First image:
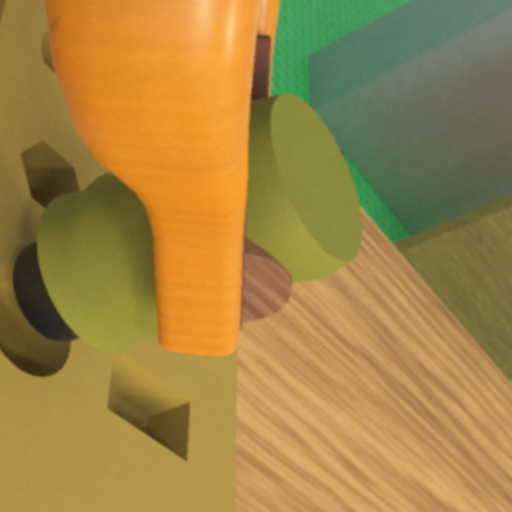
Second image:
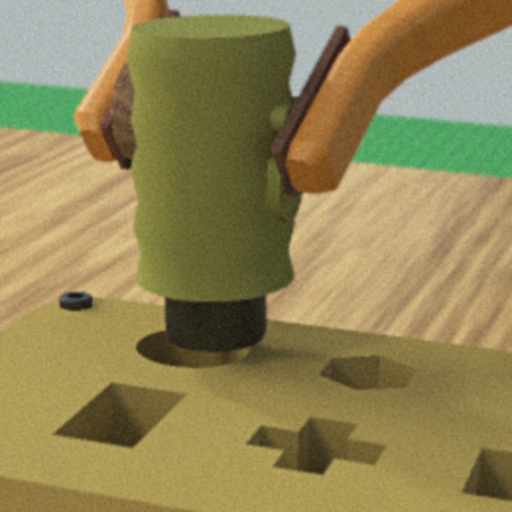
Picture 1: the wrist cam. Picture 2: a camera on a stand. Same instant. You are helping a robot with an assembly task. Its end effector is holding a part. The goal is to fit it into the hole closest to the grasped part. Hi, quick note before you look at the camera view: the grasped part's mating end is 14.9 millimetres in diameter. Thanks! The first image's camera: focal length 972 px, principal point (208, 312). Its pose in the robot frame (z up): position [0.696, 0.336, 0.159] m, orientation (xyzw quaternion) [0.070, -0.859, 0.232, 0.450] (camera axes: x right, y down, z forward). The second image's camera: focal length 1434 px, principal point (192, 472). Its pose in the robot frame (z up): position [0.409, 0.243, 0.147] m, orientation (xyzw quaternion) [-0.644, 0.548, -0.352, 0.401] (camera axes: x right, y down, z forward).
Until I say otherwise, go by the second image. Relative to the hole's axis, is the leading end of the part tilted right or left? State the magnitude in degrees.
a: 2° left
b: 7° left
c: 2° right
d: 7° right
c
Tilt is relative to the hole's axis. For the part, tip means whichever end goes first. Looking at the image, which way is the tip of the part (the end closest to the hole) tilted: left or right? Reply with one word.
right
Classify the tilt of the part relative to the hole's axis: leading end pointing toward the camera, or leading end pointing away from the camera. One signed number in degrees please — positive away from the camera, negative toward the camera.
0
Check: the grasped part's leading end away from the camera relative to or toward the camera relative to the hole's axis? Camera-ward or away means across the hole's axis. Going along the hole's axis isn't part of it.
toward
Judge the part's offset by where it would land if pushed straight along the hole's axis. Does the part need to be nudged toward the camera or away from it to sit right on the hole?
Away from it
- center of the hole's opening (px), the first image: (29, 319)
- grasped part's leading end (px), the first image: (49, 293)
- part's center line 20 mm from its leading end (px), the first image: (159, 245)
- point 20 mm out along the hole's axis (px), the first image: (139, 268)
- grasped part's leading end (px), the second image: (215, 335)
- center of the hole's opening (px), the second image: (192, 347)
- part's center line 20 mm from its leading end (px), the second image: (213, 202)
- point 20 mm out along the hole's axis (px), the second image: (194, 216)
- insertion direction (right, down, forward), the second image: [-0.01, 0.90, 0.43]
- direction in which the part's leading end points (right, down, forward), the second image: [0.02, 0.90, 0.43]
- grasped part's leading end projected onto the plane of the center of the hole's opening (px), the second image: (215, 351)
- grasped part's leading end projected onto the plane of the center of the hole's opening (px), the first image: (35, 299)
